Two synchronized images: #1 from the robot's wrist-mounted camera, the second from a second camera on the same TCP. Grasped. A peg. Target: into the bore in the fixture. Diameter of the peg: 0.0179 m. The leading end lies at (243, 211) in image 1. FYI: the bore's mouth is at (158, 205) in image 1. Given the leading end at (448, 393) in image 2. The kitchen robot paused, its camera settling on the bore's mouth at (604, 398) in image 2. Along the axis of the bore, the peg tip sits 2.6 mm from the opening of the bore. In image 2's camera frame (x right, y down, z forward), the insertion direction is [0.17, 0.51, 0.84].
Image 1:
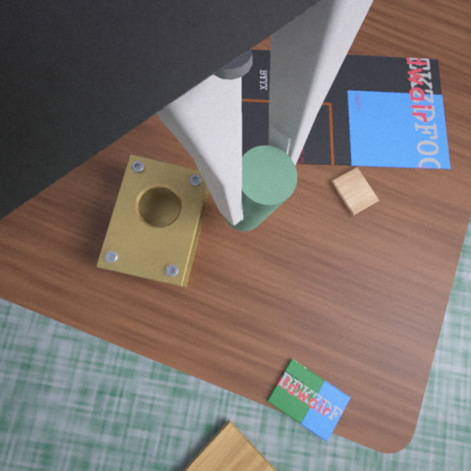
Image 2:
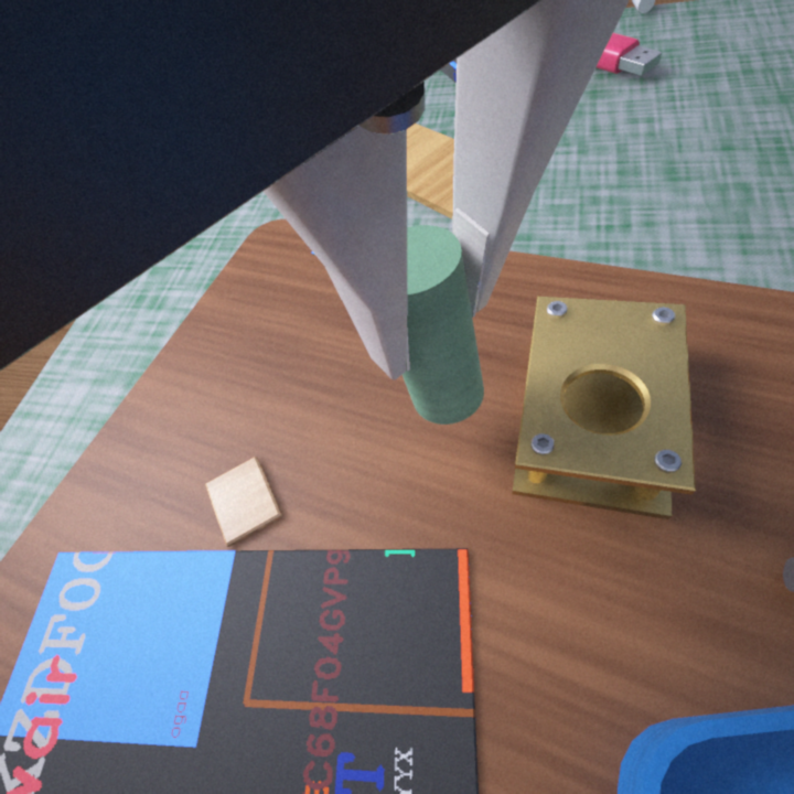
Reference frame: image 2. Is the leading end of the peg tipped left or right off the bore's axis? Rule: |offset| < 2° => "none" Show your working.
Leading end at (448, 393)
30 mm back along its center line: (424, 309)
If it were straight, that would be at (437, 311)
The difference has a component of 12.5 px left
At about 4.96 px/mm, that's 12.5 / 4.96 = 2.5 mm
Its upper end leans asin(2.5 / 30) = 5° that way, so its leading end points right
=> right

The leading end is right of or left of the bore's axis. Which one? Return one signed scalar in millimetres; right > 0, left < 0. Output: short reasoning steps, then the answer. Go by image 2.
Leading end at (448, 393), bore at (604, 398)
Gap along the axis ≈ 2.6 mm
Pushed straight in, it lands at (448, 399)
Its miss has a component of 154.4 px left
Scale that way ≈ 4.2 px/mm
Offset = 154.4 / 4.2 = 36.8 mm
=> -36.8
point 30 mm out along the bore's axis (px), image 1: (140, 179)
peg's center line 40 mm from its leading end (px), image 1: (265, 178)
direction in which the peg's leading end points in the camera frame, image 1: [-0.13, 0.13, 0.98]
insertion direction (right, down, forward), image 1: [-0.05, 0.16, 0.99]
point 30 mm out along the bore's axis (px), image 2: (636, 312)
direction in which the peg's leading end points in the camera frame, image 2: [0.24, 0.53, 0.81]
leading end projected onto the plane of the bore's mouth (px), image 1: (242, 212)

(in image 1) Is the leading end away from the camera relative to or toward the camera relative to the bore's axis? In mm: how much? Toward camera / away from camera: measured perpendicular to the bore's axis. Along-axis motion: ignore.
toward, 10.6 mm

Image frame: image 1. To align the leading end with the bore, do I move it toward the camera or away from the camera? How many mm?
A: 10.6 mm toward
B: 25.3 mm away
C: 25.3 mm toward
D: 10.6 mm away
D
